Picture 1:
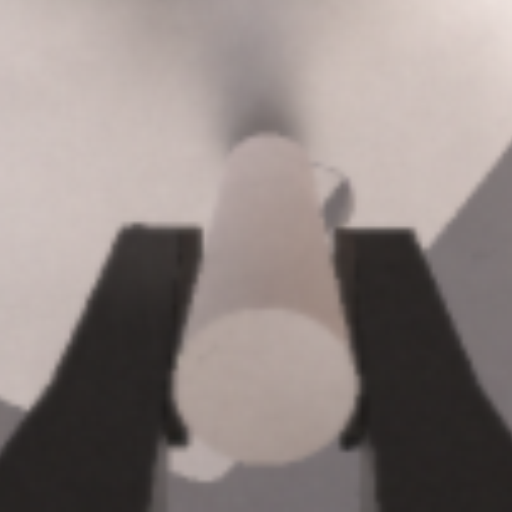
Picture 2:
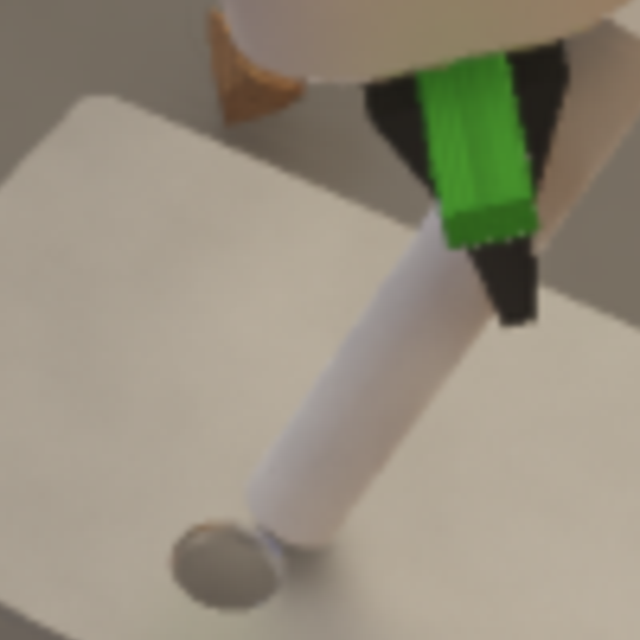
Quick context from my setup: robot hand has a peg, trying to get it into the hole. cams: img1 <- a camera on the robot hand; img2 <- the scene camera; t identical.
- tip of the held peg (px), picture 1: [268, 177]
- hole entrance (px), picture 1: [306, 205]
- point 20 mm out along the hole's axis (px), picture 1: [319, 272]
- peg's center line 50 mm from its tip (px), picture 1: [267, 253]
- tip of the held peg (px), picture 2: [291, 508]
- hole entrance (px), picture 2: [227, 565]
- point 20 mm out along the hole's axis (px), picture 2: [240, 474]
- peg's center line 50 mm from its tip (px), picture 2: [460, 266]
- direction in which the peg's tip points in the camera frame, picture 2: [-0.38, 0.67, 0.64]
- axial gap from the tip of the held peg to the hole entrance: 5.0 mm
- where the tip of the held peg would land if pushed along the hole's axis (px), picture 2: [287, 530]
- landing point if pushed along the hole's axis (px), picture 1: [266, 162]
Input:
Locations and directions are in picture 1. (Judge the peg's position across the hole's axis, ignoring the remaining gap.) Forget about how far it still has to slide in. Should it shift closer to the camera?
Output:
No
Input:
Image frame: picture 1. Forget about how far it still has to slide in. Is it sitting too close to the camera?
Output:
Yes
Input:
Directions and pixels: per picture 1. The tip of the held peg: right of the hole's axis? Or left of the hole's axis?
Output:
left
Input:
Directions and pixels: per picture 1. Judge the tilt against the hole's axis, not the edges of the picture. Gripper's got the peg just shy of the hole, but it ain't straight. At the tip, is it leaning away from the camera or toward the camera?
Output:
Away
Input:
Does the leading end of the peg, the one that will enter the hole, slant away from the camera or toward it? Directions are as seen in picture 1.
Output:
away
